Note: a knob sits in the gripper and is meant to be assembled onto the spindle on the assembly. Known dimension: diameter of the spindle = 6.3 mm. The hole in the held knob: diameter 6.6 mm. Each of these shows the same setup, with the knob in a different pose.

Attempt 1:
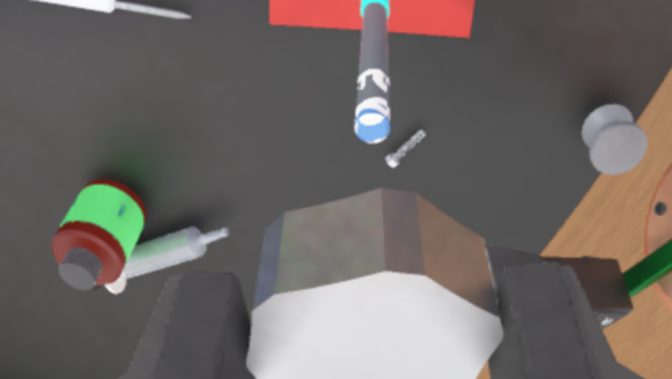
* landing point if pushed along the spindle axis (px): (374, 152)

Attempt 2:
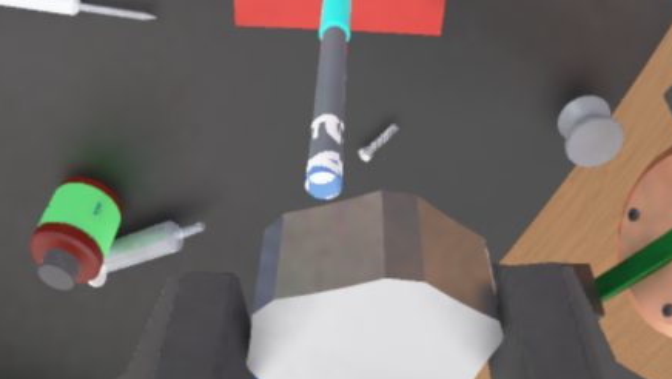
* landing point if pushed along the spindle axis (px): (369, 173)

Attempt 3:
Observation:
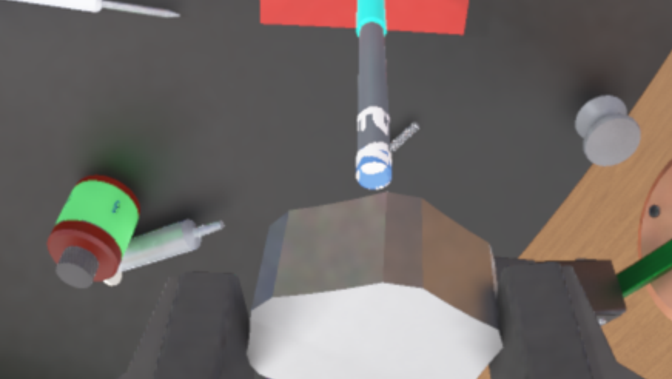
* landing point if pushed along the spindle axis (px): (374, 163)

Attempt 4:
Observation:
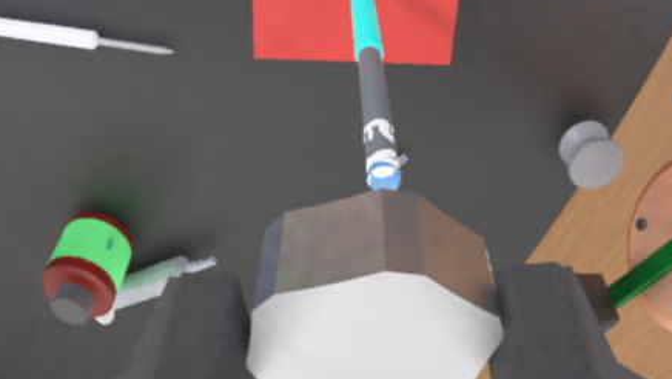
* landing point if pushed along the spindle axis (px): (362, 156)

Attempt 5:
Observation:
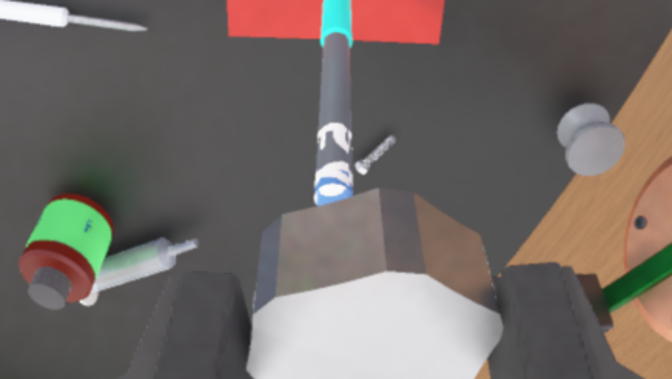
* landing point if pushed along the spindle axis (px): (365, 200)

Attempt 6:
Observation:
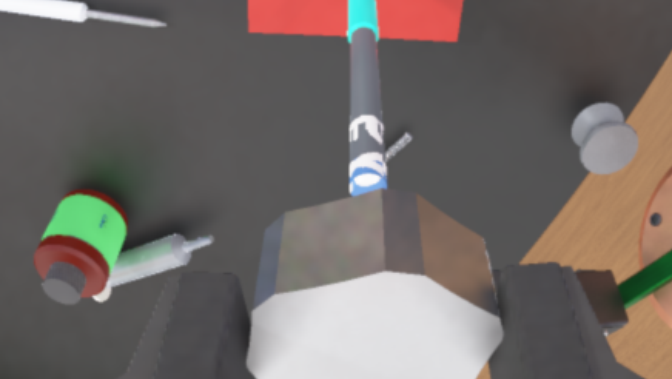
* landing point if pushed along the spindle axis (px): (368, 191)

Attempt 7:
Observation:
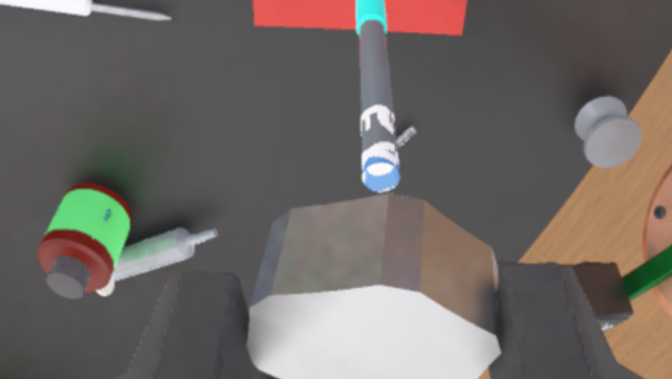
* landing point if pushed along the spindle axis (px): (374, 181)
